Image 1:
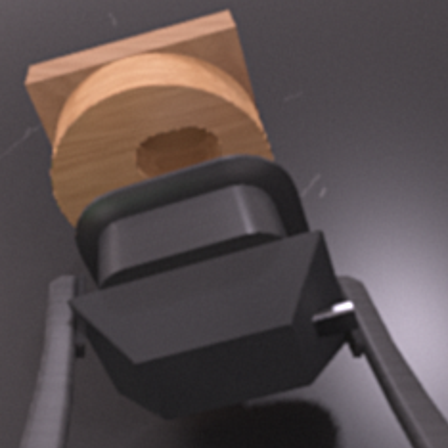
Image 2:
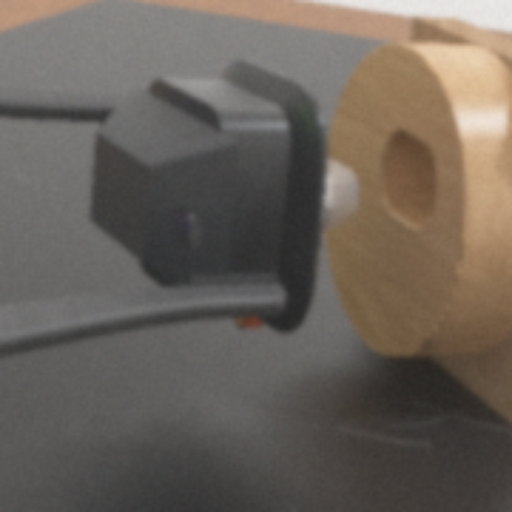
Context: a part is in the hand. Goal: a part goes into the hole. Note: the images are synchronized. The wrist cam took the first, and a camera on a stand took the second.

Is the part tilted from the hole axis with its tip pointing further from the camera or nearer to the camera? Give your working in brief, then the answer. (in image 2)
If it were straight, the part would be seen about 65° from end-on
It's seen about 62° from end-on
Its back end leans 65 - 62 = 3° nearer to the camera, so its tip points further from the camera
Answer: Further
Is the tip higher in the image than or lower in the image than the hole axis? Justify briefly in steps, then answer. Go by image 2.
Tip at x=341, y=191, hole at x=407, y=178
Gap along the axis ≈ 15.9 mm
Pushed straight in, it lands at x=405, y=191
Its miss has a component of 12.9 px toward the bottom of the picture
Scale that way ≈ 4.48 px/mm
Offset = 12.9 / 4.48 = 2.9 mm
Answer: Lower
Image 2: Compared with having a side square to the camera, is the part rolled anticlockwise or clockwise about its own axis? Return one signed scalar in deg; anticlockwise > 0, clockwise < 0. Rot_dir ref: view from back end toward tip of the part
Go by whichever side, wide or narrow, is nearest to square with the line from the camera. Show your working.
Across its tip, its midline runs from x=338, y=216 to x=344, y=166
Square to the camera, that would run from x=341, y=217 to x=341, y=165
So it's rolled about 15° clockwise
Answer: -15
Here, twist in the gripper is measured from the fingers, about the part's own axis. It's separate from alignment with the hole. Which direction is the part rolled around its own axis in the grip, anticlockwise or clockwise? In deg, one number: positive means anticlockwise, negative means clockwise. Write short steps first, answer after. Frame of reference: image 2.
Across its tip, its midline runs from x=338, y=216 to x=344, y=166
Square in the fingers, that would run from x=334, y=212 to x=348, y=170
So it's rolled about 21° anticlockwise
Answer: 21
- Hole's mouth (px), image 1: x=178, y=156
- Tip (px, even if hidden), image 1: x=186, y=198
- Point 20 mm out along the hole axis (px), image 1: x=185, y=201
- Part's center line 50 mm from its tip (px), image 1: x=222, y=365
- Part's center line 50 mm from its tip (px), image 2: x=127, y=194
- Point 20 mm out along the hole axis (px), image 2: x=326, y=178
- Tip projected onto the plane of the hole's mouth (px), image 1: x=180, y=163
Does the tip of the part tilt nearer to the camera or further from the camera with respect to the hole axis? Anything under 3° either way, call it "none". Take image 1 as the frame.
none
